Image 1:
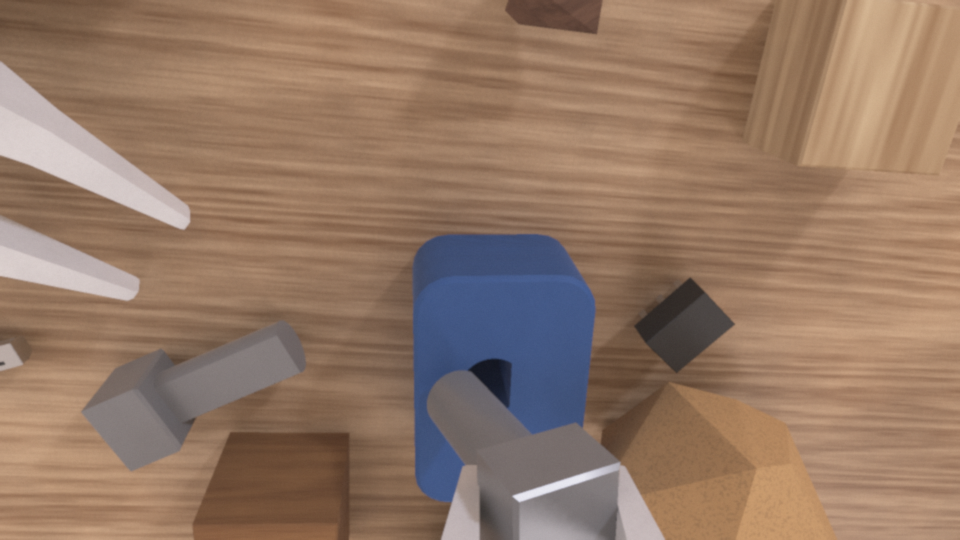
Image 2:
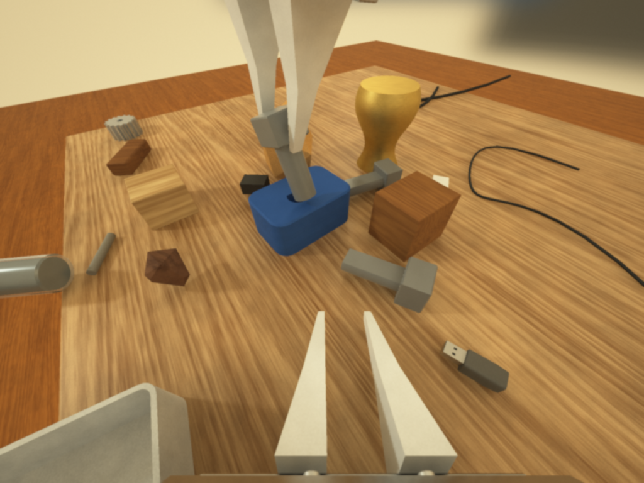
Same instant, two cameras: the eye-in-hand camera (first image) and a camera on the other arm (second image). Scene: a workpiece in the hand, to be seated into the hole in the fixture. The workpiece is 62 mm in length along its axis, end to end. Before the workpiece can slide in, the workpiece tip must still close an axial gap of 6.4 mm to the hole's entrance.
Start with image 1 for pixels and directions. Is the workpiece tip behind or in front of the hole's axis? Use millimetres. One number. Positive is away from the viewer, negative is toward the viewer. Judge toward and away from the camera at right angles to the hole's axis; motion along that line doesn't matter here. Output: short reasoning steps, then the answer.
Image 1: tip at (456, 399), hole at (492, 386)
Image 2: tip at (305, 195), hole at (297, 195)
Let g be the gap along the axis, d the offset away from image 1's camera, and s the offset to the right in image 1
s ≈ -11.1 mm
In image 1 it looks 1.5 mm out along the axis: 0.55 g + 0.84 d + 0.04 s = 1.5
In image 2 it looks -0.7 mm out along the axis: 0.8 g + 0.4 d + 0.45 s = -0.7
Solving: g = 6.3 mm, d = -1.8 mm
Answer: -1.8
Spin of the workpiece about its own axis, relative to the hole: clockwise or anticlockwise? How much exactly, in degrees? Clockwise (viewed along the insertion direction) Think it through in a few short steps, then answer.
Across its tip, its midline runs from (433, 404) to (478, 393)
Matched to the hole, that would run from (433, 404) to (478, 394)
So it's rolled about 2° anticlockwise
Answer: anticlockwise, 2°
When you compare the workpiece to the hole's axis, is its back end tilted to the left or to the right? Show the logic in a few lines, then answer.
Tip at (456, 399)
50 mm back along its center line: (540, 498)
If it were straight, that would be at (471, 526)
The difference has a component of 73.1 px to the right
At about 4.51 px/mm, that's 73.1 / 4.51 = 16.2 mm
Its back end leans asin(16.2 / 50) = 19° that way, so its tip points to the left
Answer: right
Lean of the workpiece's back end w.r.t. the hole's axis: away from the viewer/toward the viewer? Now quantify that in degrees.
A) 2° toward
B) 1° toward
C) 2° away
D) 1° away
A
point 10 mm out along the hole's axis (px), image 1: (496, 405)
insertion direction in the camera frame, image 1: [-0.10, -0.39, 0.91]
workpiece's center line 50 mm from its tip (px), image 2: (281, 130)
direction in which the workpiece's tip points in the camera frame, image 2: [0.29, 0.77, 0.58]
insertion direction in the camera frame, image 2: [0.02, 0.67, 0.74]
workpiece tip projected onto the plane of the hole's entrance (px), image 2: (306, 201)
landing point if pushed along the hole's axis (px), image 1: (454, 387)
